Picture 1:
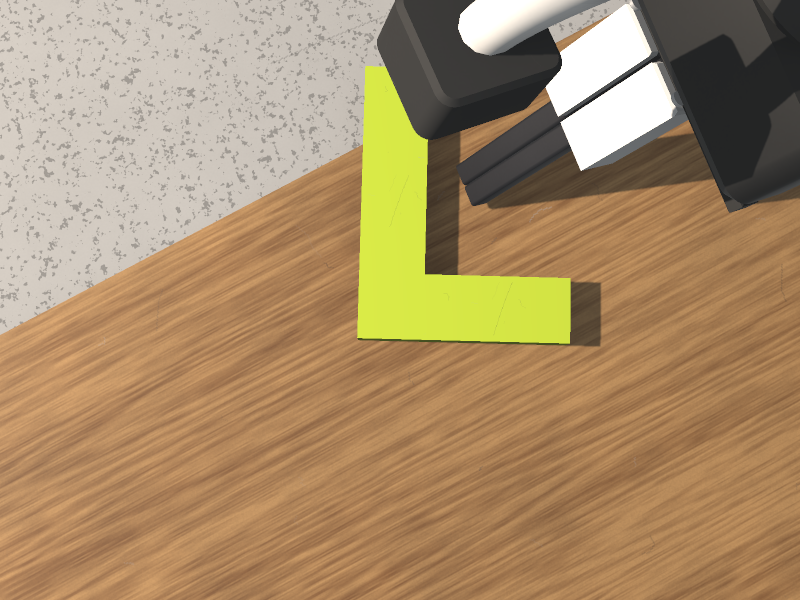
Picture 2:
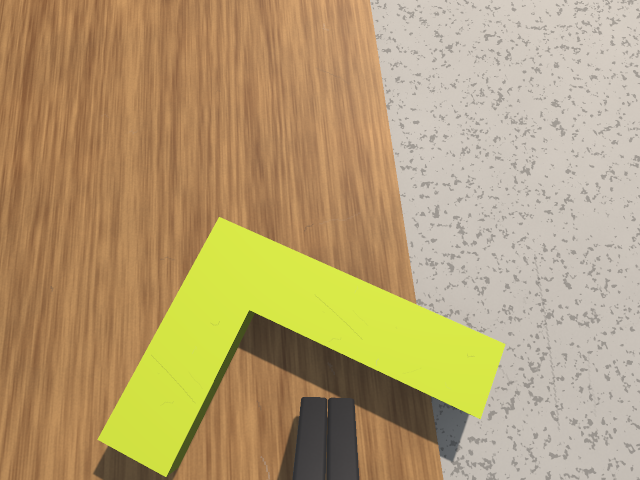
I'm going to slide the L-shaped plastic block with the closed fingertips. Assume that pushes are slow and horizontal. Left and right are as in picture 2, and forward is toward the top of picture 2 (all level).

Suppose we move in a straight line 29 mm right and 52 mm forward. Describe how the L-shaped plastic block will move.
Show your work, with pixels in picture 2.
The push goes from (327, 406) to (401, 261).
In picture 2, it goes mostly up.
The center of mass is at (286, 332).
The push's line passes right of the center of mass.
Pushing up, right of the center of mass, turns it counterclockwise.
Answer: It slides, and turns counterclockwise by about 35° (seen from above).
